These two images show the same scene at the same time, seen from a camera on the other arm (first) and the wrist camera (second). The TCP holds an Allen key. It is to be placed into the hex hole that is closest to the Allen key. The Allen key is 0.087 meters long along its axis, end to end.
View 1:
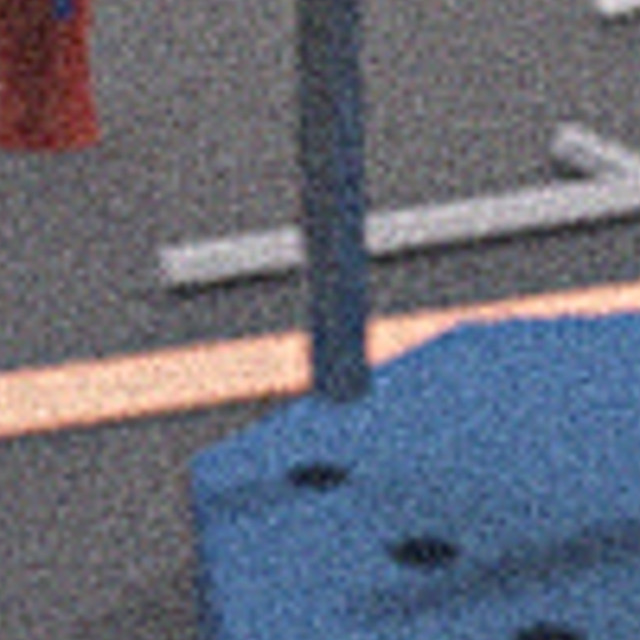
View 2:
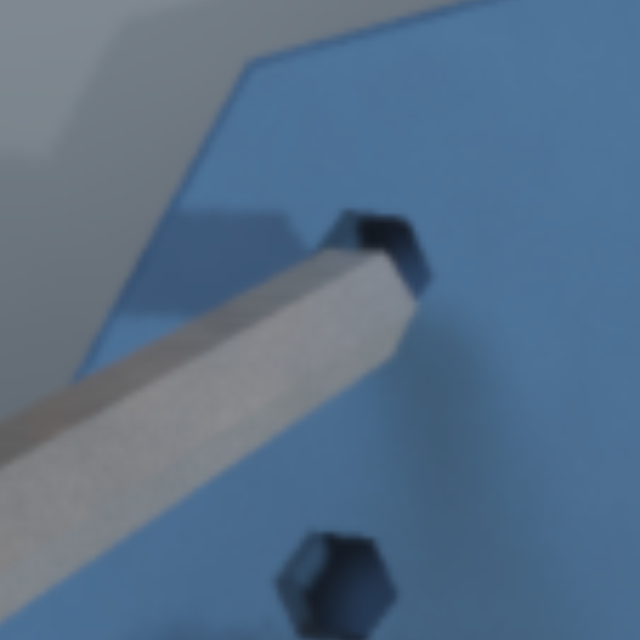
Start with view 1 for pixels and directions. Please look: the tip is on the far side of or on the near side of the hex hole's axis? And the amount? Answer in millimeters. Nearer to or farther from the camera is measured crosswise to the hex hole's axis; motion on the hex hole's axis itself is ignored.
near side, 1.5 mm
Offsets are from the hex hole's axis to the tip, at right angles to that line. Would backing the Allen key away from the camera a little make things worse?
No
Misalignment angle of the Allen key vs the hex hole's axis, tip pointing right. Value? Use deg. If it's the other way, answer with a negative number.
+1
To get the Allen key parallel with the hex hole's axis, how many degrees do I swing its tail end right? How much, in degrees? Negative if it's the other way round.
+1
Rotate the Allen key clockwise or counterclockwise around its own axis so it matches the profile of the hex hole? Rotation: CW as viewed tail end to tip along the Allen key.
clockwise
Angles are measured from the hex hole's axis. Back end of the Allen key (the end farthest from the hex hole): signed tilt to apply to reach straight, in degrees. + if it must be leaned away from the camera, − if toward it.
18°
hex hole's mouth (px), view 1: (319, 475)
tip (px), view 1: (338, 388)
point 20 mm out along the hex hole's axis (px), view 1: (317, 284)
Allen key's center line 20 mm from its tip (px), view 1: (332, 221)
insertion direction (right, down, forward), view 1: [0.01, 0.97, 0.25]
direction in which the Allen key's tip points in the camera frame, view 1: [0.03, 0.85, 0.53]
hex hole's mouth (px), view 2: (370, 269)
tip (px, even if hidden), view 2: (360, 302)
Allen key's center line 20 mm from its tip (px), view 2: (231, 380)
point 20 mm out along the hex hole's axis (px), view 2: (320, 250)
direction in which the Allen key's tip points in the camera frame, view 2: [0.15, -0.30, 0.94]
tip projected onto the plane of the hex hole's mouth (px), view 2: (382, 308)
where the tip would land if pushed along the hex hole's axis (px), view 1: (339, 482)
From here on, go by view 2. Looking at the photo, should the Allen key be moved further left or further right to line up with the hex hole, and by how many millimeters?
Further left, 0.7 mm
